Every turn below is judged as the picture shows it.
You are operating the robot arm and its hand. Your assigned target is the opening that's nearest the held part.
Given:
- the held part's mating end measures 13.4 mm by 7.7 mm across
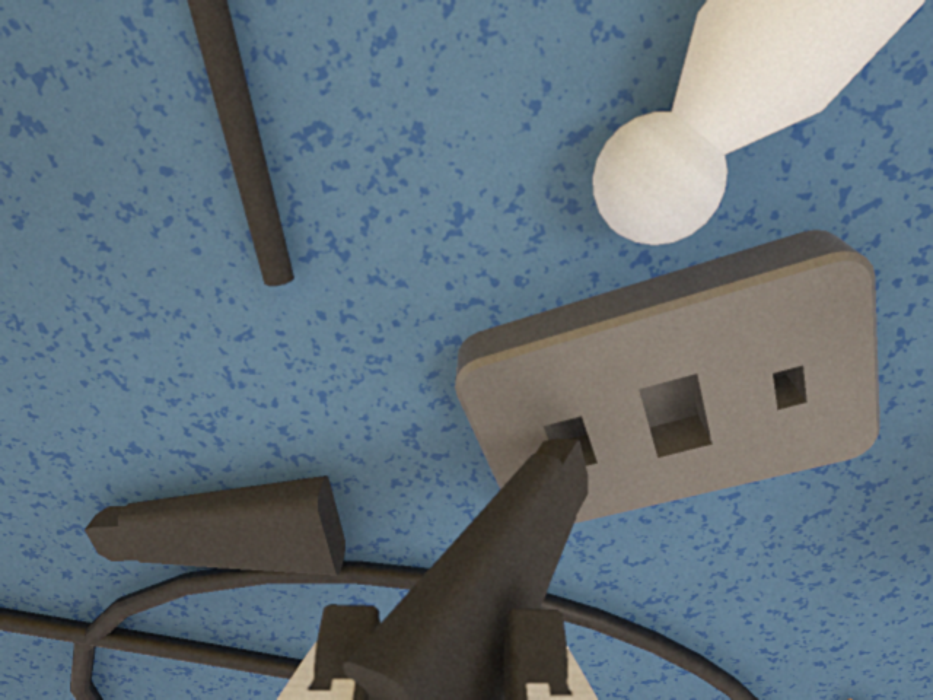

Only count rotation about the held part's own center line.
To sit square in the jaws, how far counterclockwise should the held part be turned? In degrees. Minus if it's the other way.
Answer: -22
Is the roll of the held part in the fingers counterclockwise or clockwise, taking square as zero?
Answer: Counterclockwise
